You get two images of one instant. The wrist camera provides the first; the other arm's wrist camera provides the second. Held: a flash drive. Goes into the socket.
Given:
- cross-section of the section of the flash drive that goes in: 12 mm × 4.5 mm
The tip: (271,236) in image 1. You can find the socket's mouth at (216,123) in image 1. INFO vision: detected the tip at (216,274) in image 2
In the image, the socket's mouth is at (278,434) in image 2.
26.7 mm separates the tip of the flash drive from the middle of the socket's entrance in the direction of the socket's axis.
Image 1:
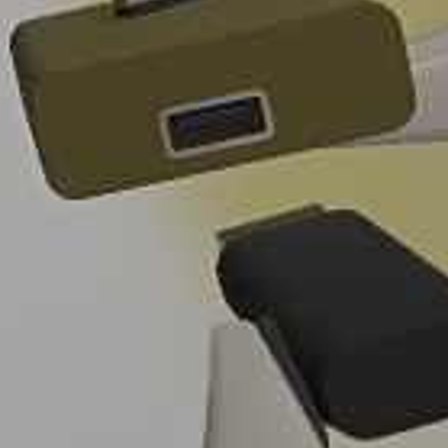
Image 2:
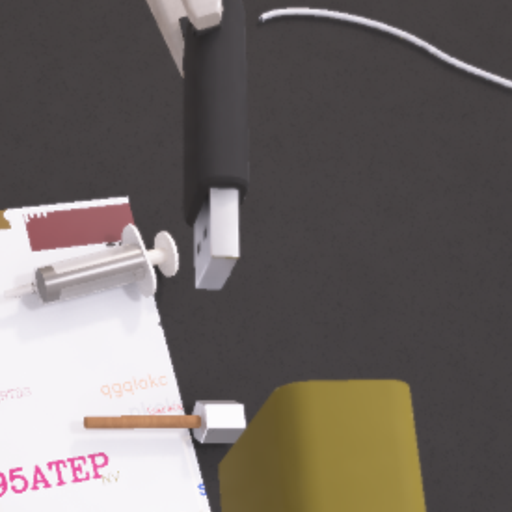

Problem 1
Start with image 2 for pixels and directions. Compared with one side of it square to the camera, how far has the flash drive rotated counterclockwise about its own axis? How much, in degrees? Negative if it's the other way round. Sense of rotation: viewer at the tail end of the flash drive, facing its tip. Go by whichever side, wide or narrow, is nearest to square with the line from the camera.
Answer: +13.3

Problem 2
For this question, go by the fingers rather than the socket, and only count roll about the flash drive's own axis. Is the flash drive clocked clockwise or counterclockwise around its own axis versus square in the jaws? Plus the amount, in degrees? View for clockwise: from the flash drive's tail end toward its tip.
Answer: counterclockwise, 14.7°

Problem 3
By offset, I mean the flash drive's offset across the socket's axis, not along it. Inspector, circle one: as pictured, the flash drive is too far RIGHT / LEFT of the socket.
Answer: Left
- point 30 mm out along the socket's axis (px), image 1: (267,176)
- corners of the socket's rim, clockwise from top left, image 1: (164,115), (259,95), (267,131), (173,152)
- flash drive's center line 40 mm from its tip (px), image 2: (213,59)
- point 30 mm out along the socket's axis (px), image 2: (263,253)
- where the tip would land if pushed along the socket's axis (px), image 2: (228,435)
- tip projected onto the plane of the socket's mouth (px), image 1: (225,181)
